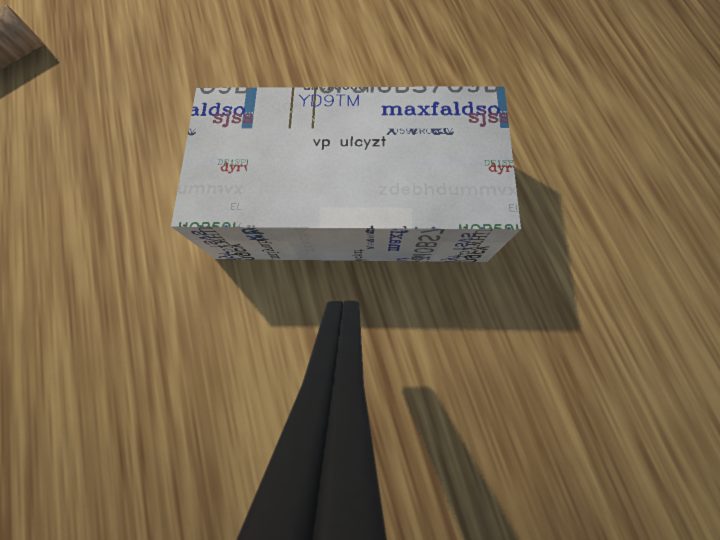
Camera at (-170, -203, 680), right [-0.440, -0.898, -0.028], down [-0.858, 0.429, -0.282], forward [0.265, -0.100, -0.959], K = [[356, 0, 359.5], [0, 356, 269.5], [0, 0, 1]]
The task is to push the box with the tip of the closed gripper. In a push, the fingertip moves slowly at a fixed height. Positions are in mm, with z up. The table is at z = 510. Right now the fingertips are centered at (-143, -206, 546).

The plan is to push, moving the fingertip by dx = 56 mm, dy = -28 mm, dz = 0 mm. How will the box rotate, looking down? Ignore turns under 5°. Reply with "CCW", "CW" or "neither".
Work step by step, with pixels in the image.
The push goes from (343, 304) to (347, 160).
In the image, it goes mostly up.
The center of mass is at (348, 179). Projected to the push's height, it's at (346, 160).
The push's line passes through the center of mass.
Pushing up, through the center of mass, slides it with almost no turn.
Answer: neither
